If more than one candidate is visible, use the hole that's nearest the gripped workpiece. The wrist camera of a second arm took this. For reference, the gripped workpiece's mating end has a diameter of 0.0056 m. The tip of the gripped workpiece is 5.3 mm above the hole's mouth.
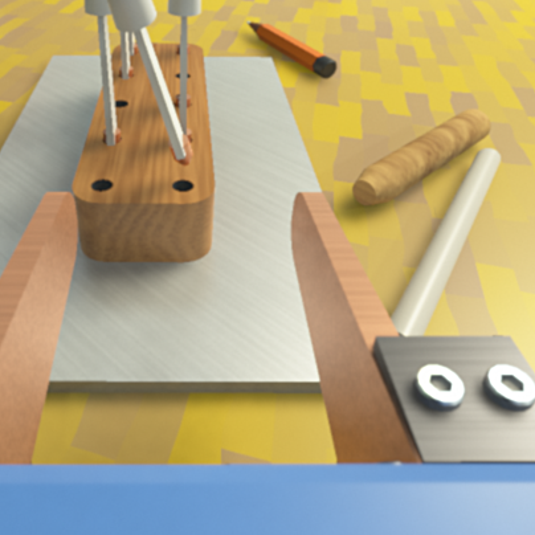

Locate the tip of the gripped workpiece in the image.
x=185, y=162
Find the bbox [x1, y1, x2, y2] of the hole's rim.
[171, 179, 194, 192]
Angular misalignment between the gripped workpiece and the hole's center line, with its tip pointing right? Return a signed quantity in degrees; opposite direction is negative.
14
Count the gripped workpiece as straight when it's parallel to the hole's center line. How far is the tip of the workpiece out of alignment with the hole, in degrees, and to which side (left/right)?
14 degrees, right
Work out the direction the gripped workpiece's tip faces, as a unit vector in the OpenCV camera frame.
[0.23, 0.61, 0.76]
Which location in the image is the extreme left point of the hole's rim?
x=171, y=185
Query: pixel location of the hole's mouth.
x=183, y=185
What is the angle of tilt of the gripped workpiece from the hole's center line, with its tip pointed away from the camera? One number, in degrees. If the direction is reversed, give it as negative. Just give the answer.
15
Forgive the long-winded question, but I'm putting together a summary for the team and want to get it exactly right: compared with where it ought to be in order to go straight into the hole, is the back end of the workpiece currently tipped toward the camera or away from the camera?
Toward
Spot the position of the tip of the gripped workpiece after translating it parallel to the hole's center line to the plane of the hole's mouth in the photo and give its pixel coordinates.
x=185, y=178
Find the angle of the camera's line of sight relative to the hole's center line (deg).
55°
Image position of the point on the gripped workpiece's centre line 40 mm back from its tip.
x=145, y=47
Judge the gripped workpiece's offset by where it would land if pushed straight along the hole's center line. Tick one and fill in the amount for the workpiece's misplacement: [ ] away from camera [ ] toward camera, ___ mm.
Away from camera, 4 mm
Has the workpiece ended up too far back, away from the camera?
Yes
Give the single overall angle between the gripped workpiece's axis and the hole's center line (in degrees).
20°
